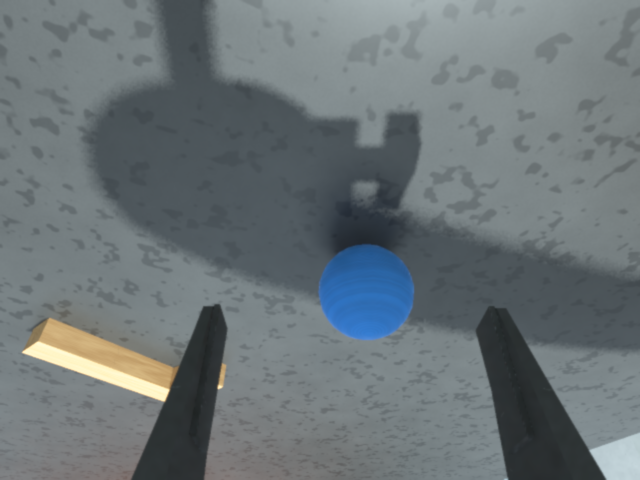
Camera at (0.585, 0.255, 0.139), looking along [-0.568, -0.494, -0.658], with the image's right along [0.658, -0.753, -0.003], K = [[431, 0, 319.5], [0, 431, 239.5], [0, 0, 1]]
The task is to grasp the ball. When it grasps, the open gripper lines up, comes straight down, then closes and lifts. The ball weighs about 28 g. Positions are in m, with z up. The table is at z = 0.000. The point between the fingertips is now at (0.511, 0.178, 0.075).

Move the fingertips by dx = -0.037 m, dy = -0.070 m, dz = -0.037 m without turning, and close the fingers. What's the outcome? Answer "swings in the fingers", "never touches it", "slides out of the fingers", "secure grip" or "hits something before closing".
slides out of the fingers

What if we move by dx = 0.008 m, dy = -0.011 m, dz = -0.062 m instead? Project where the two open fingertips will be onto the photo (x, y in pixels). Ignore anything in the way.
(284, 177) and (475, 179)

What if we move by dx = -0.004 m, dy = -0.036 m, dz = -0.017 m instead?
(312, 313) and (517, 314)

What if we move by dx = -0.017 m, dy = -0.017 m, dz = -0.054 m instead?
(258, 232) and (437, 233)

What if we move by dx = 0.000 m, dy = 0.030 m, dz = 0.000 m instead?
(119, 273) and (412, 275)

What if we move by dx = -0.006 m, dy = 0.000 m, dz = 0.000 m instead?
(212, 324) and (462, 326)

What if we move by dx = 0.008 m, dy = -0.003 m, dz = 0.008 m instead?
(247, 334) and (523, 336)

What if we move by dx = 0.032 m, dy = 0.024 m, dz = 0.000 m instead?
(205, 217) and (545, 220)

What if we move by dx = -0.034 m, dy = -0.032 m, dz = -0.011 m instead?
(253, 353) and (444, 355)
